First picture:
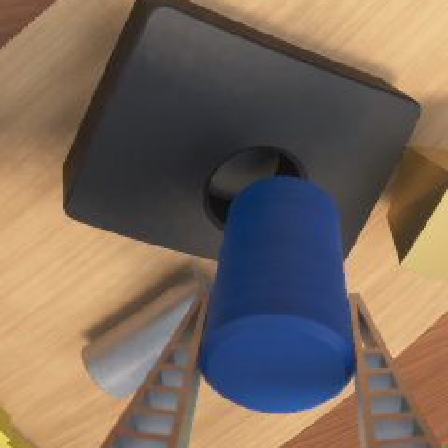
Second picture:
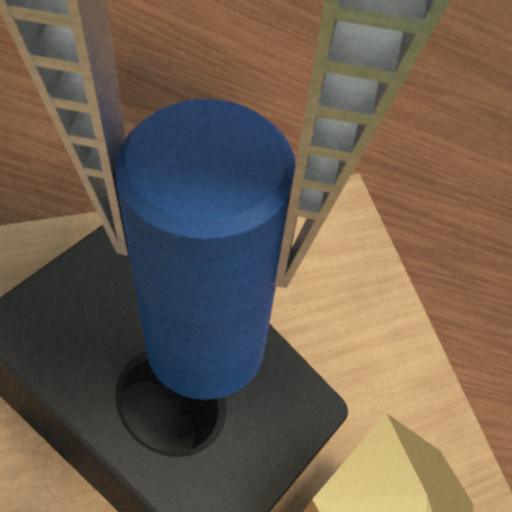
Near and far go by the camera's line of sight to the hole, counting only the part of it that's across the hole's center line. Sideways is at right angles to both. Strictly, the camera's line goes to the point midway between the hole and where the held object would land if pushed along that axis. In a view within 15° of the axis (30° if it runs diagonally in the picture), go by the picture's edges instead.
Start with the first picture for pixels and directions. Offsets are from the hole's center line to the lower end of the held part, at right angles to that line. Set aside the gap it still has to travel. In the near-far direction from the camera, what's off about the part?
It's too near the camera.
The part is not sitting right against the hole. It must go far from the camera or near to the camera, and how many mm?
Far from the camera, by 4.8 mm.
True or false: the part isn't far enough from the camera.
True
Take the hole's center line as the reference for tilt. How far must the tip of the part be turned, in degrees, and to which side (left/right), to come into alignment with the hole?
18 degrees, left
